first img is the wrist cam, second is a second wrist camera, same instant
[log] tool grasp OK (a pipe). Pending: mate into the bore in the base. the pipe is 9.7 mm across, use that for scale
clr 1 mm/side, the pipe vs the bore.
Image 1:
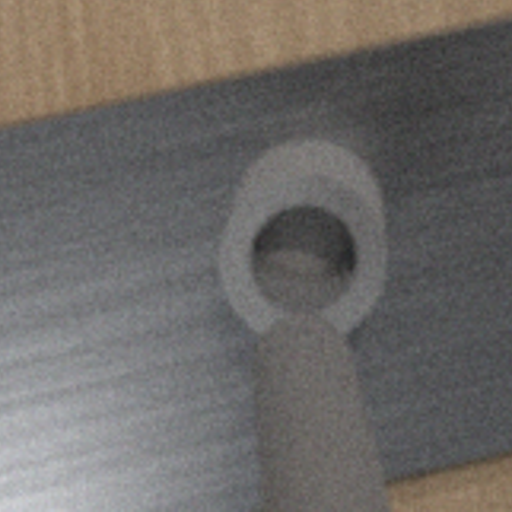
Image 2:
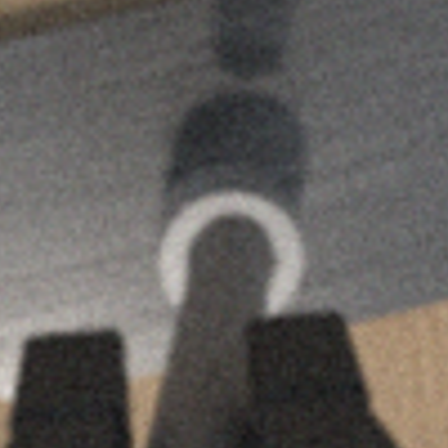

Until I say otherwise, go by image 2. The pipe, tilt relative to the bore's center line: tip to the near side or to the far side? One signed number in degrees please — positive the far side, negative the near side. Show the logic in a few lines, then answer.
Tip at [233, 250]
50 mm back along its center line: [200, 442]
If it were straight, that would be at [263, 430]
The difference has a component of 1.9 px to the far side
At about 10.08 px/mm, that's 1.9 / 10.08 = 0.2 mm
Its tail end leans asin(0.2 / 50) = 0° that way
Answer: 0
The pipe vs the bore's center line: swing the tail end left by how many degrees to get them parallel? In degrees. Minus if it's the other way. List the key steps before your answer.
Tip at [233, 250]
50 mm back along its center line: [200, 442]
If it were straight, that would be at [263, 430]
The difference has a component of 64.7 px left
At about 10.97 px/mm, that's 64.7 / 10.97 = 5.9 mm
Its tail end leans asin(5.9 / 50) = 7° that way, so its tip points right
Answer: -7
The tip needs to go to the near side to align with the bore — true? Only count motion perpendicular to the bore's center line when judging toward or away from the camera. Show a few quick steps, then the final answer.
Image 2: tip at [233, 250], bore at [231, 261]
Image 1: tip at [300, 362], bore at [303, 259]
Let g be the gap along the axis, d the offset away from image 2's camera, and s the offset to the right in image 2
s ≈ 0.5 mm
In image 2 it looks -1.2 mm out along the axis: 0.34 g + 0.94 d = -1.2
In image 1 it looks 9.3 mm out along the axis: 0.35 g - 0.91 d + 0.21 s = 9.3
Solving: g = 11.8 mm, d = -5.6 mm
Answer: No
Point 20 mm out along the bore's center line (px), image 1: [295, 343]
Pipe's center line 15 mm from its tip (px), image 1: [314, 440]
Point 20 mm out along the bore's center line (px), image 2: [240, 319]
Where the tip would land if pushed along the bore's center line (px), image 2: [228, 220]
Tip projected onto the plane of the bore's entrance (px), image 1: [305, 311]
